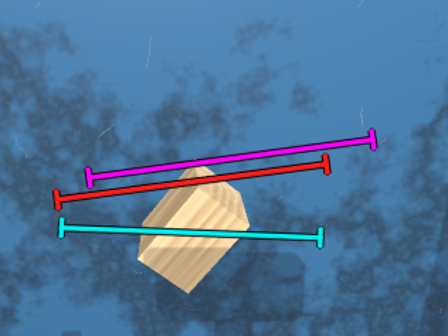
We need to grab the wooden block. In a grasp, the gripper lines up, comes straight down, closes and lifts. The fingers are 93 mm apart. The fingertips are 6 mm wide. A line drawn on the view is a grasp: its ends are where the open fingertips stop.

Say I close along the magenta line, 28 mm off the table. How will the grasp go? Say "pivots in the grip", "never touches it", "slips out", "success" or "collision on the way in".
never touches it
